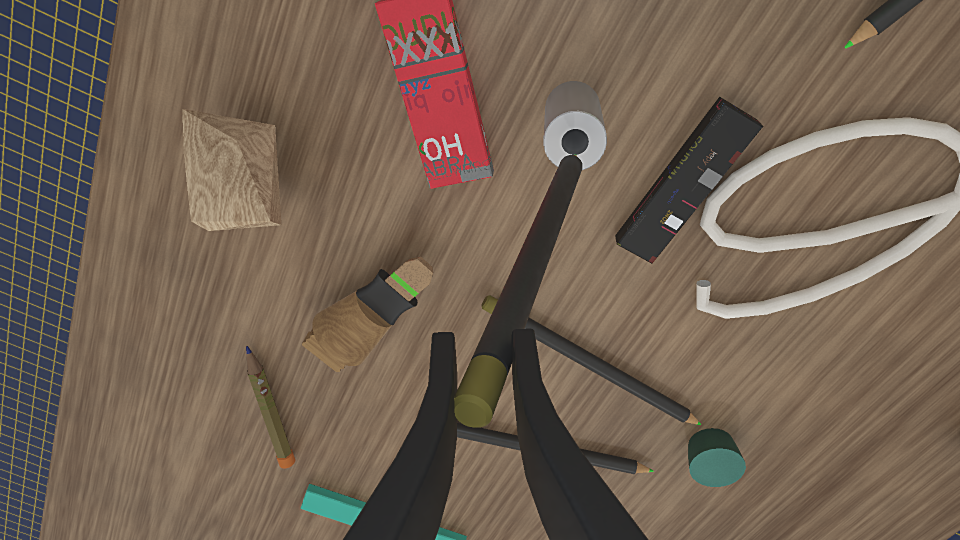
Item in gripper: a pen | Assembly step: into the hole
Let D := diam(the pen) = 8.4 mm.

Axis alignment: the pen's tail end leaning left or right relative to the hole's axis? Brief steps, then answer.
Leading end at (575, 155)
50 mm back along its center line: (552, 210)
If it were straight, that would be at (579, 211)
The difference has a component of 26.6 px left
At about 3.25 px/mm, that's 26.6 / 3.25 = 8.2 mm
Its tail end leans asin(8.2 / 50) = 9° that way, so its leading end points right
Answer: Left
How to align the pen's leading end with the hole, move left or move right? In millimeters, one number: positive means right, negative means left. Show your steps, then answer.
Leading end at (575, 155), hole at (575, 142)
Gap along the axis ≈ 6.7 mm
Pushed straight in, it lands at (575, 149)
Its miss has a component of 0.6 px left
Scale that way ≈ 2.64 px/mm
Offset = 0.6 / 2.64 = 0.2 mm
Answer: +0.2
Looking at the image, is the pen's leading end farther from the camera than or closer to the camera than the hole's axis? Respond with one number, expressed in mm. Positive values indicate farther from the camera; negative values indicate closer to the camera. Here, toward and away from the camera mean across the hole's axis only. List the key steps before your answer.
Leading end at (575, 155), hole at (575, 142)
Gap along the axis ≈ 6.7 mm
Pushed straight in, it lands at (575, 149)
Its miss has a component of 7.2 px farther from the camera
Scale that way ≈ 2.49 px/mm
Offset = 7.2 / 2.49 = 2.9 mm
Answer: +2.9
